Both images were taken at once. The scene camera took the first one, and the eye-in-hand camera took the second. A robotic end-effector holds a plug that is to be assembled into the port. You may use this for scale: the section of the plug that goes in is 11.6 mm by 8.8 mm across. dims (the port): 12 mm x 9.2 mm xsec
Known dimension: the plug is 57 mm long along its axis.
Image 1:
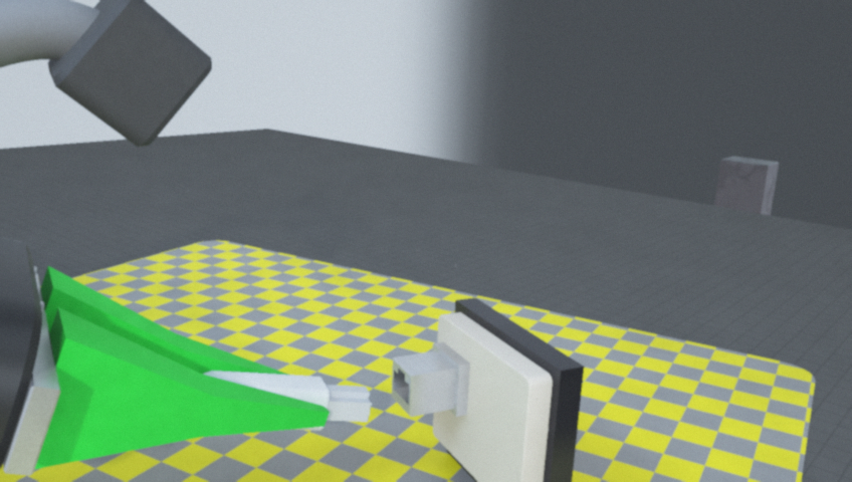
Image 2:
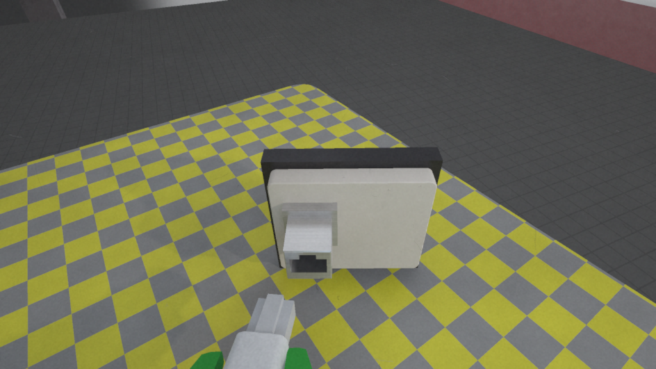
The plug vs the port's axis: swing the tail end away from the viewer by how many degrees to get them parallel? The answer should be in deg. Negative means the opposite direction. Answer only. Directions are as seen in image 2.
9.1
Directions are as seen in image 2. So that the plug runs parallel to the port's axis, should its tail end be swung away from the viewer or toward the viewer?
Away
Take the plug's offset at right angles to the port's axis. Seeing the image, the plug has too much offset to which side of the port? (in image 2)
The left
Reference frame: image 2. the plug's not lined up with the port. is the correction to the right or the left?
to the right
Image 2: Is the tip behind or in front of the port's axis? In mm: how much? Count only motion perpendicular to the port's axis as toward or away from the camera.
Behind, 11 mm
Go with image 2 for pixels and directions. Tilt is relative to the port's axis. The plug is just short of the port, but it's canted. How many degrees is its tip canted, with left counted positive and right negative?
-7.5°
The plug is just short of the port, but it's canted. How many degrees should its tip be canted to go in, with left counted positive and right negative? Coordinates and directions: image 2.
+7.5°
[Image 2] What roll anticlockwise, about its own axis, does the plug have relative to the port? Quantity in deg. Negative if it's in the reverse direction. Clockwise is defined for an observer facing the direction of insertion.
1.1
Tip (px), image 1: (364, 404)
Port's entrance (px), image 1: (400, 386)
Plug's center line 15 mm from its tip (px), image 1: (321, 403)
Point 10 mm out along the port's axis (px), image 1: (372, 391)
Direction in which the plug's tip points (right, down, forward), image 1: [0.92, 0.12, 0.38]
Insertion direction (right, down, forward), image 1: [0.90, -0.08, 0.44]
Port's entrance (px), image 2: (308, 266)
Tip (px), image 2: (277, 305)
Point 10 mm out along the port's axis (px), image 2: (306, 293)
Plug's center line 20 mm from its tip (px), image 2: (259, 364)
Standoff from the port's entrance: 8 mm
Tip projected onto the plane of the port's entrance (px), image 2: (280, 283)
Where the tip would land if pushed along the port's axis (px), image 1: (387, 400)
